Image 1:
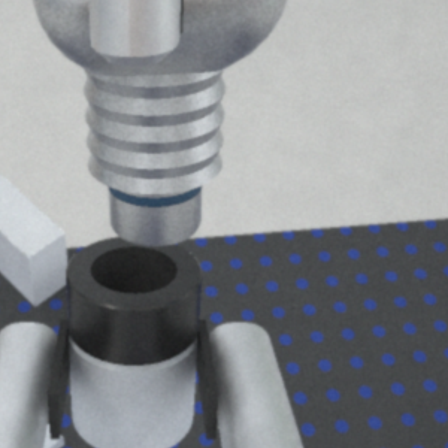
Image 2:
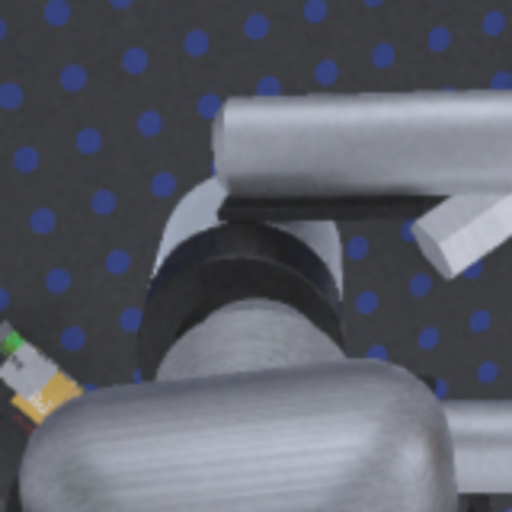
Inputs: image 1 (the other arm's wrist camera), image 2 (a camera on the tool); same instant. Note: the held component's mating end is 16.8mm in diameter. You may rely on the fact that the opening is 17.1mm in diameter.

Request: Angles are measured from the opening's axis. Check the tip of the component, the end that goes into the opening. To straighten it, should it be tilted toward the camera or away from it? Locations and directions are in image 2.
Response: Away from it

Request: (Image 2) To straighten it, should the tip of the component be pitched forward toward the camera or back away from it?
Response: The tip should be pitched back away from the camera.

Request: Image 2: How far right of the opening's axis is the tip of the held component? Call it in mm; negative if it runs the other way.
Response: 2

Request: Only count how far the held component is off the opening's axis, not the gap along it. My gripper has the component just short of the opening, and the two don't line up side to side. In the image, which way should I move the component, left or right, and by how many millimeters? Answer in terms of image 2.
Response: Left, 2 mm

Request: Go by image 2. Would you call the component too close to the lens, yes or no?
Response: Yes

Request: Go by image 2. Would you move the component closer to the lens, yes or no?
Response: No

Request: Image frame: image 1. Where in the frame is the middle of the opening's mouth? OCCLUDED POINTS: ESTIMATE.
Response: (133, 269)

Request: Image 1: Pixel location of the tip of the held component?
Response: (155, 223)

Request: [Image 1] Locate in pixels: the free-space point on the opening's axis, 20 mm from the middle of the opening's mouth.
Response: (134, 176)

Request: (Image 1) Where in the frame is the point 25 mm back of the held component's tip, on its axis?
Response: (154, 93)

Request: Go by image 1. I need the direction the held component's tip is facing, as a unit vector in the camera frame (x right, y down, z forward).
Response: [0.02, 0.82, 0.57]

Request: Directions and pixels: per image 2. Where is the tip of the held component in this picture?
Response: (257, 360)

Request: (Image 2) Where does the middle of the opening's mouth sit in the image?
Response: (239, 354)

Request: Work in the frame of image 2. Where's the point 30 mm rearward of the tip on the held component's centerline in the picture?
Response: (252, 477)

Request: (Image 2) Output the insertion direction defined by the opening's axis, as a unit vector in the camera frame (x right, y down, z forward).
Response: [0.04, -0.41, 0.91]

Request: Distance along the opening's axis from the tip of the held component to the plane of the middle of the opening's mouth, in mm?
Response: 12 mm

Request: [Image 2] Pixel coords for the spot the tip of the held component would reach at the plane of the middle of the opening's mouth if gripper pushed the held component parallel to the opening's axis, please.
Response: (260, 324)

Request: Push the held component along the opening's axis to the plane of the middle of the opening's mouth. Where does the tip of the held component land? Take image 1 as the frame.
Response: (153, 277)
